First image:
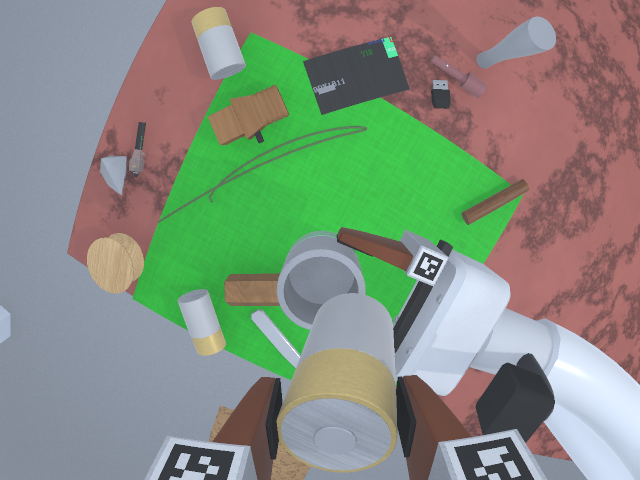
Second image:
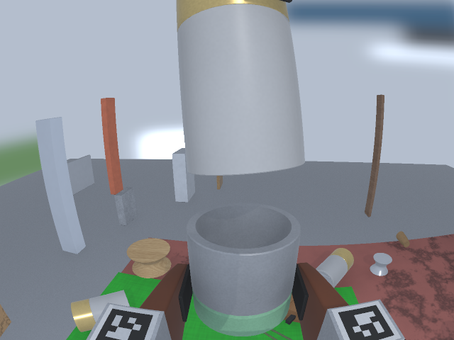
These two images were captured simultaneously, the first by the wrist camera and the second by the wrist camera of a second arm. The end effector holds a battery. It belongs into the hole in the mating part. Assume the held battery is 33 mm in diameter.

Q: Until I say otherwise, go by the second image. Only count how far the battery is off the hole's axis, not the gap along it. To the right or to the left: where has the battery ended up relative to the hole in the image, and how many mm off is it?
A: To the right, 0.6 mm
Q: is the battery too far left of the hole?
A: no
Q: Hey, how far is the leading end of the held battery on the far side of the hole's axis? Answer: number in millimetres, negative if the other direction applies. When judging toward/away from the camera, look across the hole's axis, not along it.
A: -14.9
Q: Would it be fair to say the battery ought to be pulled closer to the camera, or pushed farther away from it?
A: pushed
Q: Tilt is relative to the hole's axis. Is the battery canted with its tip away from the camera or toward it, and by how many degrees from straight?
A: Tip toward the camera, 6°
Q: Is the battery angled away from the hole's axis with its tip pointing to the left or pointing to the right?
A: right
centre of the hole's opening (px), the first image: (321, 292)
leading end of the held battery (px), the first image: (353, 328)
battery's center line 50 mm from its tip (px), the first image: (339, 411)
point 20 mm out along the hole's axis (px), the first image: (320, 310)
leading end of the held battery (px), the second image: (246, 166)
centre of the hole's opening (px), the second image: (243, 223)
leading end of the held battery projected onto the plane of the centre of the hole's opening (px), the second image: (245, 243)
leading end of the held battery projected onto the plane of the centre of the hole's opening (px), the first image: (349, 303)
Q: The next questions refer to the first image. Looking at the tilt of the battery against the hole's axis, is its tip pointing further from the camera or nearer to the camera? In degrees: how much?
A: nearer, 1°
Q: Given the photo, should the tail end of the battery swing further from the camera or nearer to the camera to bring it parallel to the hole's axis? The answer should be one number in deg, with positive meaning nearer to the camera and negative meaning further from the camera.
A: 1
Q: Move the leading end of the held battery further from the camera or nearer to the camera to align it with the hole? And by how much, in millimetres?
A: nearer, 6.7 mm
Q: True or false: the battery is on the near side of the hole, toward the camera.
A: False
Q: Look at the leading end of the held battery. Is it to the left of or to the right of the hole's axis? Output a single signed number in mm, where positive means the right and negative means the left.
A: 13.4
